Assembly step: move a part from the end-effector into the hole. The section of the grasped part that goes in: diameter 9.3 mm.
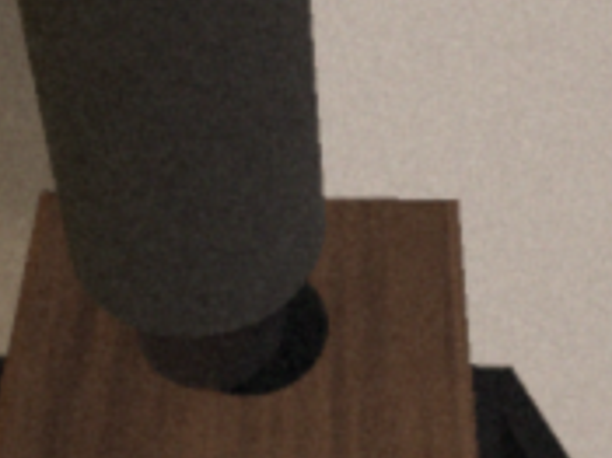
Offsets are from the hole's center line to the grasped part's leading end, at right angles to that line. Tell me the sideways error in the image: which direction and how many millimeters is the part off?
Left, 2.4 mm
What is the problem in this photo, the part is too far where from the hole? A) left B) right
A
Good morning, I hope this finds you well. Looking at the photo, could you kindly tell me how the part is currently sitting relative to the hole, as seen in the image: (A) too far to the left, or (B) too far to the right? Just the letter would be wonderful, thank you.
A
